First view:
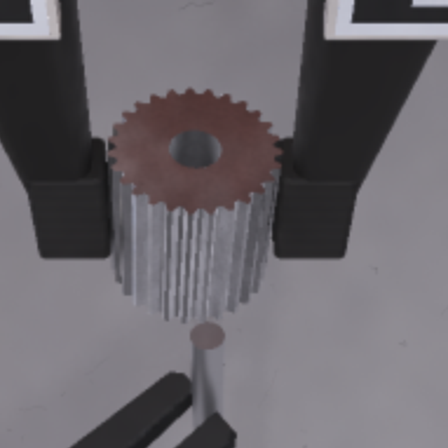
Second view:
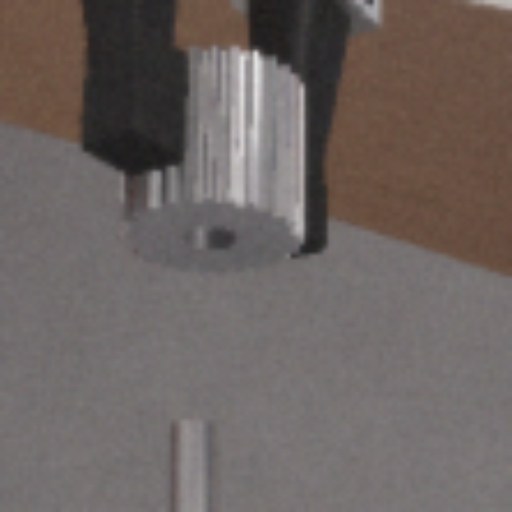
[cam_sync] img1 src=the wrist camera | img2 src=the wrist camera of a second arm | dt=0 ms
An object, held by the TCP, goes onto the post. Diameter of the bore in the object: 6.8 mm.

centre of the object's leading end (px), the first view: (188, 262)
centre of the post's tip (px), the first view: (207, 335)
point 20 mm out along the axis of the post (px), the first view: (206, 251)
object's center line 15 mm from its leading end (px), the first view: (193, 184)
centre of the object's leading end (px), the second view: (210, 238)
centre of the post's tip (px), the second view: (193, 425)
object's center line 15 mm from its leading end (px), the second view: (214, 131)
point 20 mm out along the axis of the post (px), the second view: (193, 270)
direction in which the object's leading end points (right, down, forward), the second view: [-0.04, 0.97, -0.23]
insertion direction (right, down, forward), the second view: [0.00, 0.98, -0.18]
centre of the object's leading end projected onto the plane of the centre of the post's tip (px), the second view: (211, 416)
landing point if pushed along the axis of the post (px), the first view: (191, 357)
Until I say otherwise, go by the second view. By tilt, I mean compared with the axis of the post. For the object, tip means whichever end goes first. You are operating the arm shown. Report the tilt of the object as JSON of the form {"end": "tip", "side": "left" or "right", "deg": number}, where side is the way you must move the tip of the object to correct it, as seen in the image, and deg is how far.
{"end": "tip", "side": "right", "deg": 2}
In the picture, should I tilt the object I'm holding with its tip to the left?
No
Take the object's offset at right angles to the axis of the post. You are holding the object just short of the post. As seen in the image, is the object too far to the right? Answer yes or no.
Yes
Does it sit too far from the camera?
No.
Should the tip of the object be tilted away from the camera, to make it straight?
Yes
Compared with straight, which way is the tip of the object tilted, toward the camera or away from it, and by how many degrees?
Toward the camera, 3°
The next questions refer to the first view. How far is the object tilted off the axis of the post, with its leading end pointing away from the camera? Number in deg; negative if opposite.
0
